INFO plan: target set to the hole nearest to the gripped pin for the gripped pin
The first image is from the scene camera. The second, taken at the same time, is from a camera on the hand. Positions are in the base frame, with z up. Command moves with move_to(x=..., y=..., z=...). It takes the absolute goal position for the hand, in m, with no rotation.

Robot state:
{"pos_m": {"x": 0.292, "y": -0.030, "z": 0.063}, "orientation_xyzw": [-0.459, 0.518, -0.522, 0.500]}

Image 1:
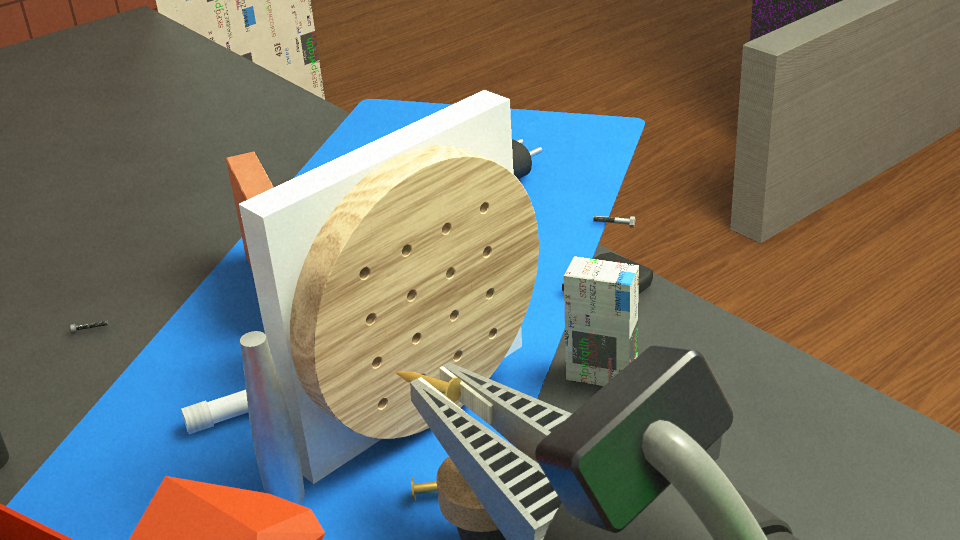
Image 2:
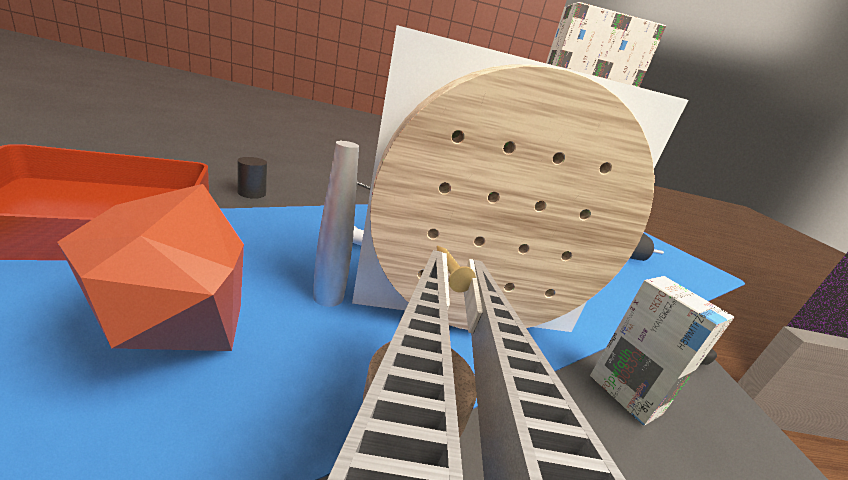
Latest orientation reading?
[-0.459, 0.518, -0.522, 0.500]
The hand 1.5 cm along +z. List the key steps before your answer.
Now at {"x": 0.292, "y": -0.030, "z": 0.063}
Move by {"x": 0.000, "y": 0.000, "z": 0.015}
x: 0.292 + 0.000 = 0.292
y: -0.030 + 0.000 = -0.030
z: 0.063 + 0.015 = 0.078
Answer: move_to(x=0.292, y=-0.030, z=0.078)
